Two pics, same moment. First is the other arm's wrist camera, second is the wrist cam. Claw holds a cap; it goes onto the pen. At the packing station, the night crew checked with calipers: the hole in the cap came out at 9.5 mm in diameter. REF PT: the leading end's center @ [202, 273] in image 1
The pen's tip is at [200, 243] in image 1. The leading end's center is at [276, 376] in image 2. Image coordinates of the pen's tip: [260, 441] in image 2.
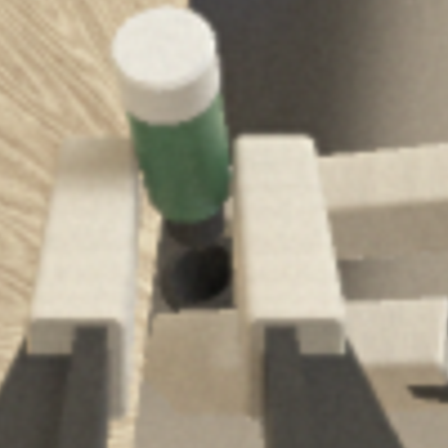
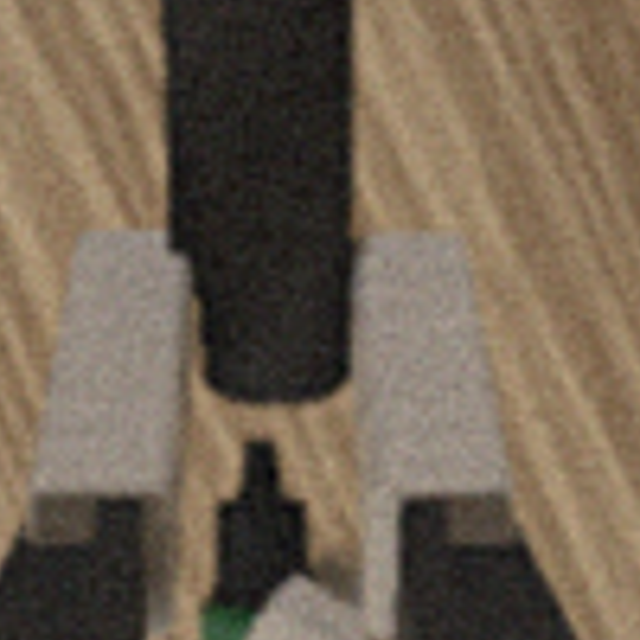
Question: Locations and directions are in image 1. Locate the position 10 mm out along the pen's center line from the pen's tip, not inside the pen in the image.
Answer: [207, 279]
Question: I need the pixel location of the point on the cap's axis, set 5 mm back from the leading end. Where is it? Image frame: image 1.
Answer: [215, 291]
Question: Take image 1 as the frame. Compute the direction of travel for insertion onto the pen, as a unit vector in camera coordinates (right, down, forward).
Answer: [-0.11, -0.53, -0.84]
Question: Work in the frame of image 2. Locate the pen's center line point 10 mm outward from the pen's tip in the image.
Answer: [258, 326]
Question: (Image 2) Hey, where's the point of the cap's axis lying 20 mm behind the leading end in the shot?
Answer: [274, 154]
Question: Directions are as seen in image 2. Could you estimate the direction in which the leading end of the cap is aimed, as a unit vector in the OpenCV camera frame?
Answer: [0.00, 0.91, 0.42]
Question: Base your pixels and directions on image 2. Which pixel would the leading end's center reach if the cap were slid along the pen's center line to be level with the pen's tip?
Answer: [277, 441]
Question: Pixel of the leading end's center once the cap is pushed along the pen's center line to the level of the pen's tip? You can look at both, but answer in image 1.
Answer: [198, 252]
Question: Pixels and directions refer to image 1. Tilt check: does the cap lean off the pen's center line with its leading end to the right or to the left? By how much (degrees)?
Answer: 15 degrees left
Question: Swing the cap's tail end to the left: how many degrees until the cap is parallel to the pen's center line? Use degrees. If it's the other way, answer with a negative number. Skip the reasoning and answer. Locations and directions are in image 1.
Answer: 15
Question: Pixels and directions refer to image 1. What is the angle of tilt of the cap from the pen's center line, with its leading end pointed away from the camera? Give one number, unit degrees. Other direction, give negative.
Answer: 6
